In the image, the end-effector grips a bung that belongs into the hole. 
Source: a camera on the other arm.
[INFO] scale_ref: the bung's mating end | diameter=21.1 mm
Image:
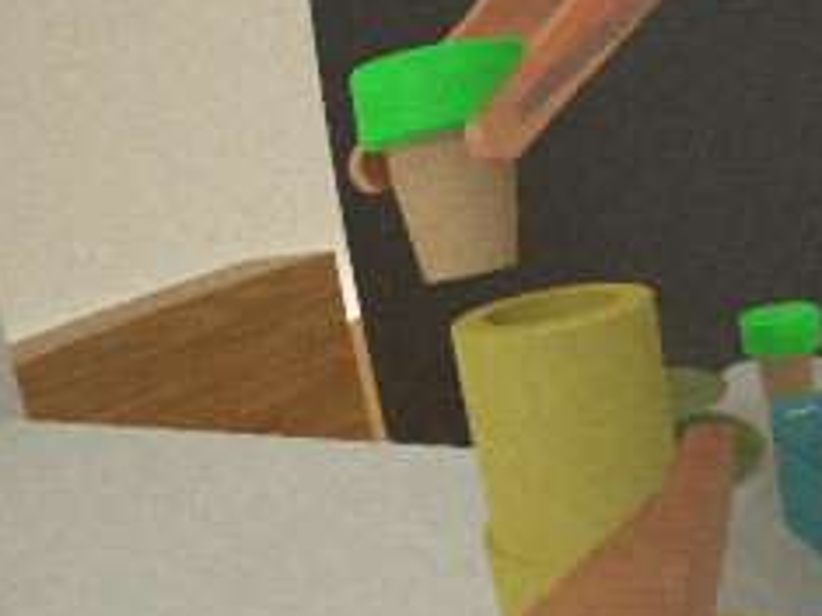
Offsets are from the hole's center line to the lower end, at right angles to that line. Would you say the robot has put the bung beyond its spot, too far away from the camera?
Yes

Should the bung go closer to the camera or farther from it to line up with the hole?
Closer

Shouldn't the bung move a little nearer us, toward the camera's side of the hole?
Yes

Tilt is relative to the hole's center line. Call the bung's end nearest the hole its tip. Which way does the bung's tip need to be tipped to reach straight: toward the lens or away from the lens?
Away from the lens, by 5°.

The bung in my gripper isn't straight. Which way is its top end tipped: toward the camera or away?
Away from the camera.

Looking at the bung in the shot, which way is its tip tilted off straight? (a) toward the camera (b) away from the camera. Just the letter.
a

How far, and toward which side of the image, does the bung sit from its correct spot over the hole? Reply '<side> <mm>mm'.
left 11.9mm

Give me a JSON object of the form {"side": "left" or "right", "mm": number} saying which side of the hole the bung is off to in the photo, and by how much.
{"side": "left", "mm": 11.9}
